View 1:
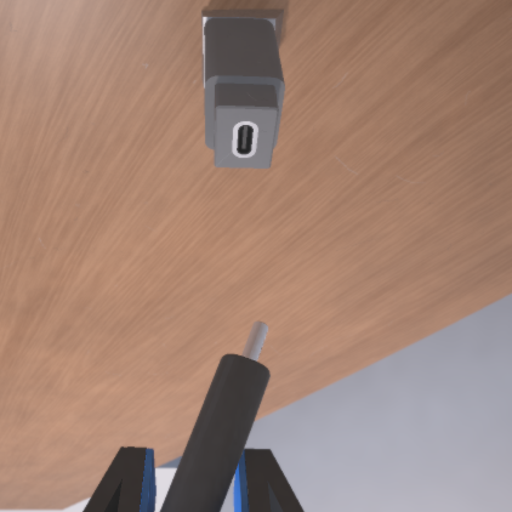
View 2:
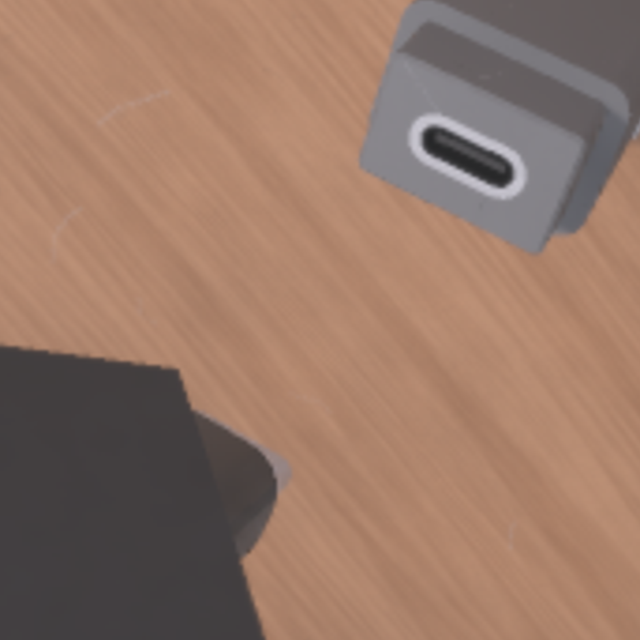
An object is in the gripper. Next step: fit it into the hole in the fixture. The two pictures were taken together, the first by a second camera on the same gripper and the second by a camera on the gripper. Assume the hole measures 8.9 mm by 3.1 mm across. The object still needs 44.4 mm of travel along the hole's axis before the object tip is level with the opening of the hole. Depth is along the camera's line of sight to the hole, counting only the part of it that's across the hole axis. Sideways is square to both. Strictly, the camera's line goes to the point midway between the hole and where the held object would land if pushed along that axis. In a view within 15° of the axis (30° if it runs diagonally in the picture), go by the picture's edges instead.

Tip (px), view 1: (259, 331)
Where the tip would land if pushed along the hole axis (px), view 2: (459, 160)
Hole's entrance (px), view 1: (244, 140)
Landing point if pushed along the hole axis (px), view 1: (248, 141)
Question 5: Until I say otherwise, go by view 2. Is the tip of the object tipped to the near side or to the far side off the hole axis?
Far side
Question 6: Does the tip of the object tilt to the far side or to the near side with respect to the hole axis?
Far side
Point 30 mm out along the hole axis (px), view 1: (252, 257)
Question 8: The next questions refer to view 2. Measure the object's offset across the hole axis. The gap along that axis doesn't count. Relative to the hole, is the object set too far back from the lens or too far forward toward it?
Too far back from the lens, 1 mm.
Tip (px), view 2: (235, 449)
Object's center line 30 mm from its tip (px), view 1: (193, 504)
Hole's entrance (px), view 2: (467, 156)
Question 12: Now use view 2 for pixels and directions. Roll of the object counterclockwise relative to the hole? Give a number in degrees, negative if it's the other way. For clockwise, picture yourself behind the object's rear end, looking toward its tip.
-1
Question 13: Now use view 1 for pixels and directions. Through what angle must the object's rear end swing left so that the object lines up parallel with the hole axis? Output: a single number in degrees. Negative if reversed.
-20
